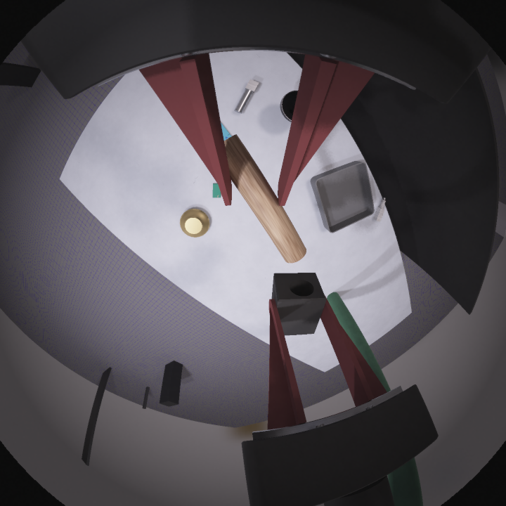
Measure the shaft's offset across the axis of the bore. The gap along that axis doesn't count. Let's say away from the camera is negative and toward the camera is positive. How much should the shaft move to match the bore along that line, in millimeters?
+14.5 mm
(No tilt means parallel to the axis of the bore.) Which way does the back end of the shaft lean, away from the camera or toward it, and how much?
Toward the camera, 11 degrees.
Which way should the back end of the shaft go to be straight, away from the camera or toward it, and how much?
Away from the camera, 11 degrees.
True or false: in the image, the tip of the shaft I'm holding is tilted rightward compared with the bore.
True
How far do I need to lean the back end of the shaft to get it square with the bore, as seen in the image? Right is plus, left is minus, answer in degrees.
30°
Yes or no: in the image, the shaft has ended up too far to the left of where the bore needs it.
Yes
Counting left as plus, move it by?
-10.6 mm
